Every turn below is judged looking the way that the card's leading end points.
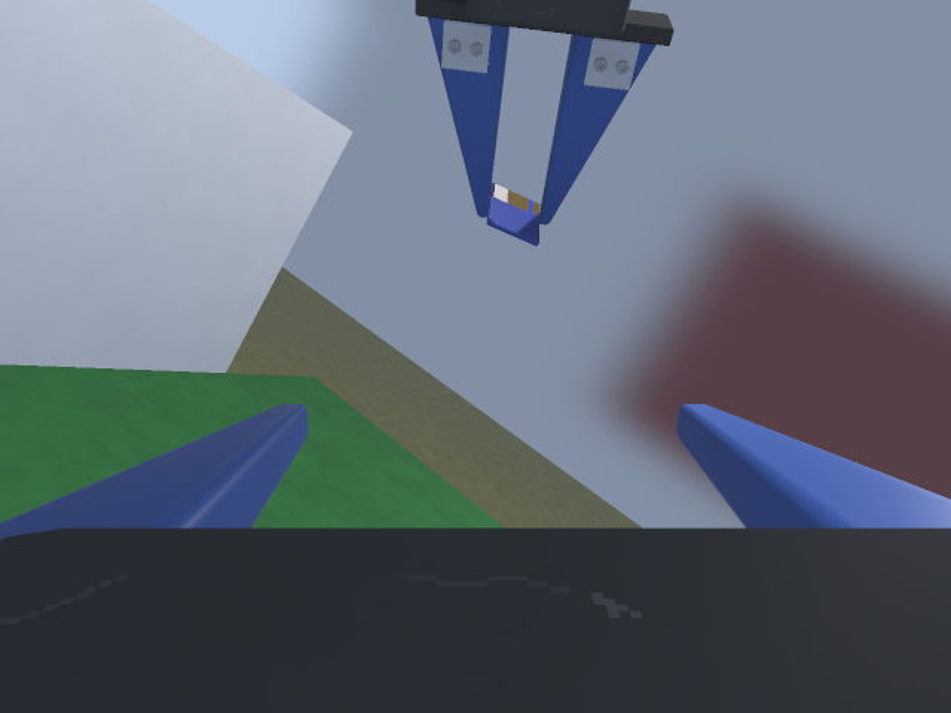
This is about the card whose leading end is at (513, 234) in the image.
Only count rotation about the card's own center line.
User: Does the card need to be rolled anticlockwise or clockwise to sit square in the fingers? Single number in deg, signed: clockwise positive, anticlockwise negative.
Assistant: +19
